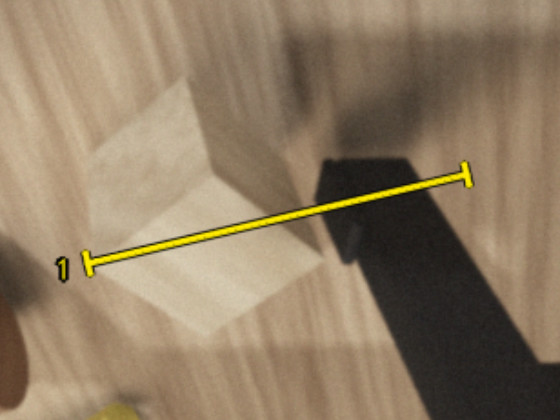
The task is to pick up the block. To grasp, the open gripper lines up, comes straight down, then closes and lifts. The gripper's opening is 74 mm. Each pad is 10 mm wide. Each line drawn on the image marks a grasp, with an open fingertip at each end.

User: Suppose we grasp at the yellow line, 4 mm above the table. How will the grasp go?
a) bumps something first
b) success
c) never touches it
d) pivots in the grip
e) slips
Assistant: e
